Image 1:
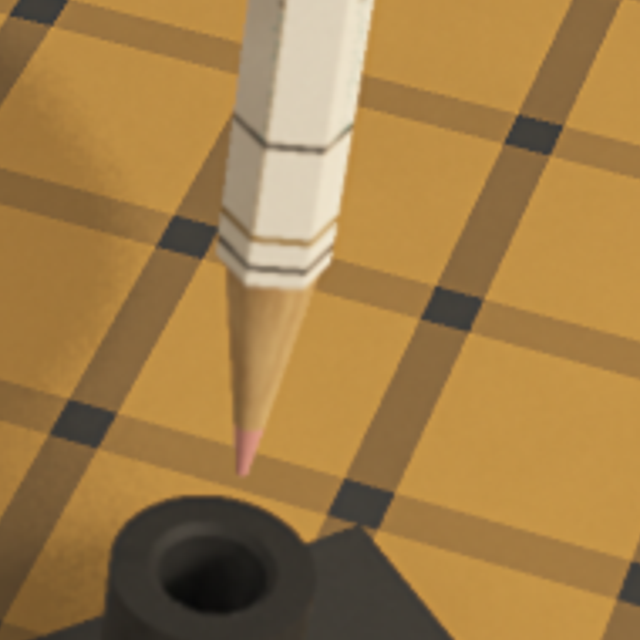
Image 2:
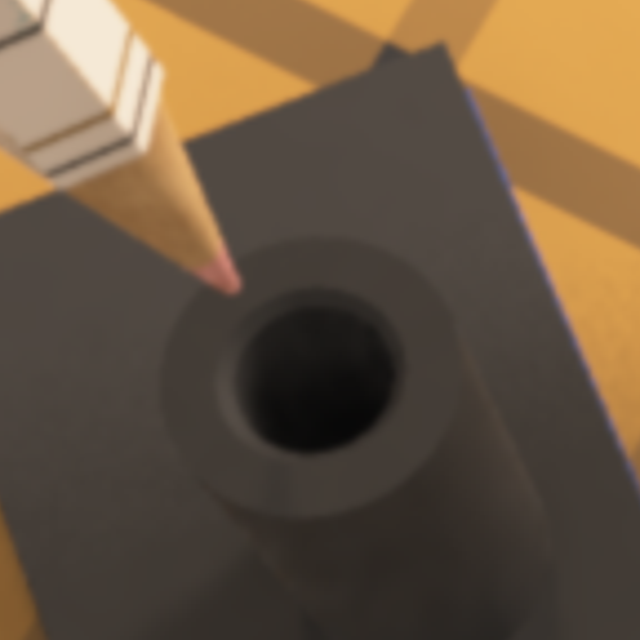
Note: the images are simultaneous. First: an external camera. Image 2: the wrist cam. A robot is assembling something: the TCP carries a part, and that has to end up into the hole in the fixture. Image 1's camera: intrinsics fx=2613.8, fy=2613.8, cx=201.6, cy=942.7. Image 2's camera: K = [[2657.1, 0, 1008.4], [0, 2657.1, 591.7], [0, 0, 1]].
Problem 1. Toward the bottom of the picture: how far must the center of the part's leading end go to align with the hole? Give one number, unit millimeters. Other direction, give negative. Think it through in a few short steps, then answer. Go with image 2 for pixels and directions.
Leading end at (231, 286), hole at (311, 374)
Gap along the axis ≈ 10.0 mm
Pushed straight in, it lands at (270, 346)
Its miss has a component of 28.1 px toward the top of the picture
Scale that way ≈ 13.7 px/mm
Offset = 28.1 / 13.7 = 2.1 mm
=> 2.1

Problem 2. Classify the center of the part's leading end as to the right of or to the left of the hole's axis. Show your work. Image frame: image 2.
Leading end at (231, 286), hole at (311, 374)
Gap along the axis ≈ 10.0 mm
Pushed straight in, it lands at (270, 346)
Its miss has a component of 43.2 px to the left
Scale that way ≈ 14.74 px/mm
Offset = 43.2 / 14.74 = 2.9 mm
=> Left

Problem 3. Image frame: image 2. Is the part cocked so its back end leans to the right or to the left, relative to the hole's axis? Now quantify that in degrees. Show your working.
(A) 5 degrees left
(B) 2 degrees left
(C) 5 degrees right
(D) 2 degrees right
Leading end at (231, 286)
30 mm back along its center line: (34, 55)
If it were straight, that would be at (82, 59)
The difference has a component of 49.5 px to the left
At about 18.65 px/mm, that's 49.5 / 18.65 = 2.7 mm
Its back end leans asin(2.7 / 30) = 5° that way, so its leading end points to the right
=> A
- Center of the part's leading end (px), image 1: (241, 472)
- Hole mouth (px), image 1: (212, 568)
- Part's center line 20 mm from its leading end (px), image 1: (267, 296)
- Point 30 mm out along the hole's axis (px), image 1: (248, 330)
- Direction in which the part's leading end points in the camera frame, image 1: [-0.10, 0.66, 0.74]
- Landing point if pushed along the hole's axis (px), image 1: (230, 546)

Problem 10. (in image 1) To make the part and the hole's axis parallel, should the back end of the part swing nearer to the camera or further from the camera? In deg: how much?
5 degrees nearer
